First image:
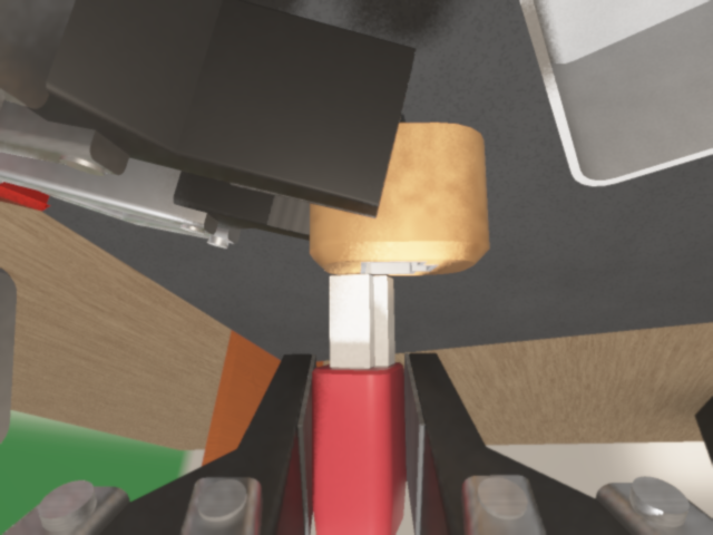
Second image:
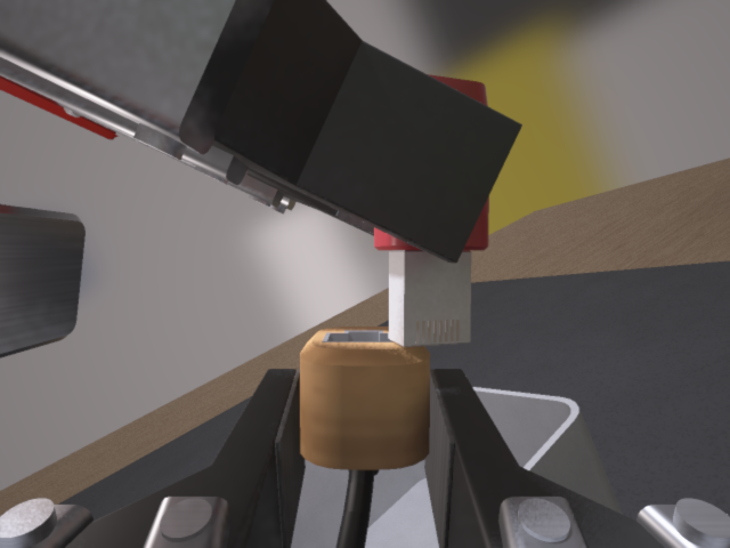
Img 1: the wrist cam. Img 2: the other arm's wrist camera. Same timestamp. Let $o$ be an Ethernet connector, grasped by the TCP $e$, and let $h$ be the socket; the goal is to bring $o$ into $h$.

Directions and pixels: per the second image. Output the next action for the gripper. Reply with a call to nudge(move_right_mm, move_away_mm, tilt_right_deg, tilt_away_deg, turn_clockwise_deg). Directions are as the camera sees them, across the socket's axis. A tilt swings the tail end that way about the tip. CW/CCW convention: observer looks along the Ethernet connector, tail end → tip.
nudge(-11.0, 3.8, 0, 0, 17)

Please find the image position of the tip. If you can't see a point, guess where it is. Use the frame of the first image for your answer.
[359, 277]

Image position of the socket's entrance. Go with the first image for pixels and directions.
[390, 268]

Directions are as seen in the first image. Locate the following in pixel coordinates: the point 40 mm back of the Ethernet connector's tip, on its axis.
[362, 522]

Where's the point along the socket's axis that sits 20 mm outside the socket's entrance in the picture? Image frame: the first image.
[393, 406]

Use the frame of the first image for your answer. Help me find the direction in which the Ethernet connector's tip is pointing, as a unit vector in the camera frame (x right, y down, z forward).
[-0.01, -0.99, 0.13]

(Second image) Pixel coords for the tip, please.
[428, 341]

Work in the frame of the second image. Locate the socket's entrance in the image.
[363, 337]

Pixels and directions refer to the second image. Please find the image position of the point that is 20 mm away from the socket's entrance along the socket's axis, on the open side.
[363, 222]

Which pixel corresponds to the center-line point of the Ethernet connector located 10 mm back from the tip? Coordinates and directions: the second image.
[429, 281]

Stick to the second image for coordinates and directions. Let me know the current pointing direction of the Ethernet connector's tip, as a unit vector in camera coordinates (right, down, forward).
[0.00, 1.00, 0.04]

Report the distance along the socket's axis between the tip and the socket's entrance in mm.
0 mm

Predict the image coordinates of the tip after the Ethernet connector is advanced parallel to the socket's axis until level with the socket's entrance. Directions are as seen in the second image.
[428, 342]

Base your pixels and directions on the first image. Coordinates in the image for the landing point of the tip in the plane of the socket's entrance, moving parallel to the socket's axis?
[359, 276]
